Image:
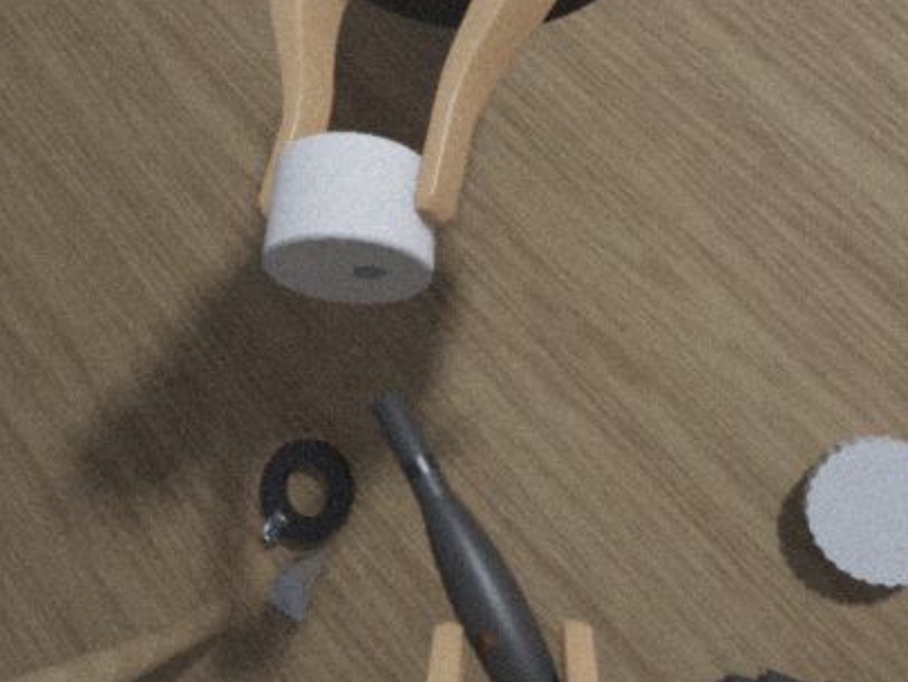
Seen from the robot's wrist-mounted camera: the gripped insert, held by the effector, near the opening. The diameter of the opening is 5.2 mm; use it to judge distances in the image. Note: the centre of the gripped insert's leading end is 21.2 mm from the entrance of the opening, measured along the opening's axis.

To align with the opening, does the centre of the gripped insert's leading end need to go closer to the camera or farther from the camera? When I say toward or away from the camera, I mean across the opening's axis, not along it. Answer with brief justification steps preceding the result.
Tip at (385, 399), opening at (370, 273)
Gap along the axis ≈ 21.2 mm
Pushed straight in, it lands at (395, 258)
Its miss has a component of 16.5 px closer to the camera
Scale that way ≈ 2.76 px/mm
Offset = 16.5 / 2.76 = 6.0 mm
Answer: Farther
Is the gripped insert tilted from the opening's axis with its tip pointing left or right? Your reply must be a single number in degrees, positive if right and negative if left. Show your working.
Tip at (385, 399)
30 mm back along its center line: (490, 605)
If it were straight, that would be at (369, 640)
The difference has a component of 117.8 px right
At about 8.19 px/mm, that's 117.8 / 8.19 = 14.4 mm
Its back end leans asin(14.4 / 30) = 29° that way, so its tip points left
Answer: -29
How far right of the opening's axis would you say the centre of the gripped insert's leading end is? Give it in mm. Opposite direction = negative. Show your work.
Tip at (385, 399), opening at (370, 273)
Gap along the axis ≈ 21.2 mm
Pushed straight in, it lands at (395, 258)
Its miss has a component of 23.3 px right
Scale that way ≈ 6.79 px/mm
Offset = 23.3 / 6.79 = 3.4 mm
Answer: 3.4
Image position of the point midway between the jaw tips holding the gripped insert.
(512, 637)
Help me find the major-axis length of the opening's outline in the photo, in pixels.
35 px
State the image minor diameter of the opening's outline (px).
14 px
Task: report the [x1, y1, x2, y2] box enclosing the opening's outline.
[353, 266, 388, 280]
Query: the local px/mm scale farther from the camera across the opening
2.6
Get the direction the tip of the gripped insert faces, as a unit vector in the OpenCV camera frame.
[-0.49, -0.82, 0.30]
